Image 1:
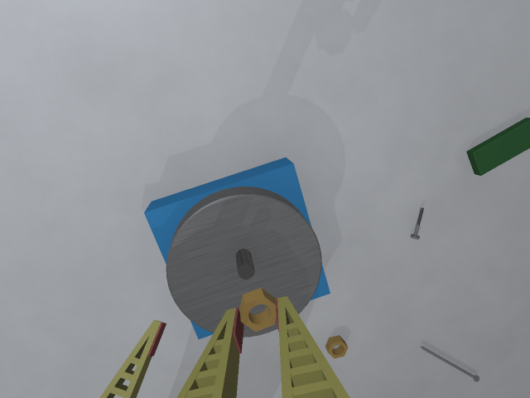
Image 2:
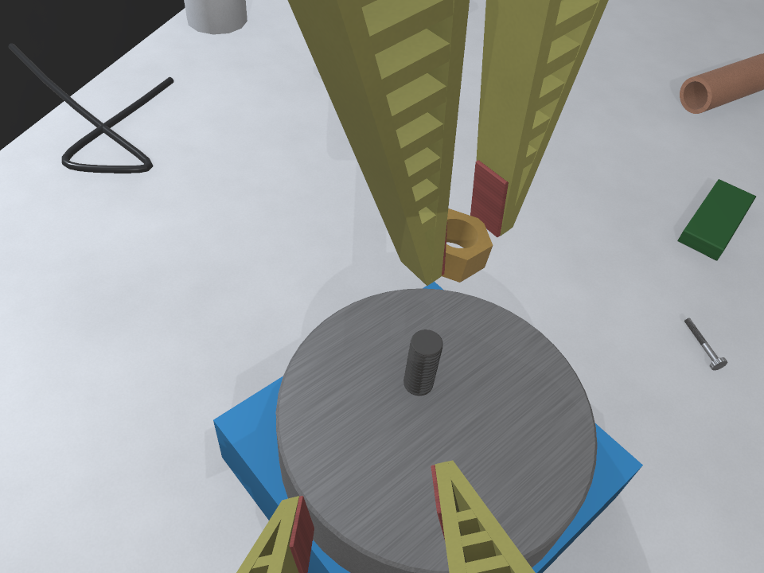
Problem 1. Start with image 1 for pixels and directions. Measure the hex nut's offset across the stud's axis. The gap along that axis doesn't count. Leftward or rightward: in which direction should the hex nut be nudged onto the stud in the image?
Leftward

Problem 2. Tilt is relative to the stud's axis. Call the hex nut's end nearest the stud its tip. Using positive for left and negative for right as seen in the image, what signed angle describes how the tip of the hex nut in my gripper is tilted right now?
3°

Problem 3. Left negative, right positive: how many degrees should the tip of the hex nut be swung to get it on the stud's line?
3°
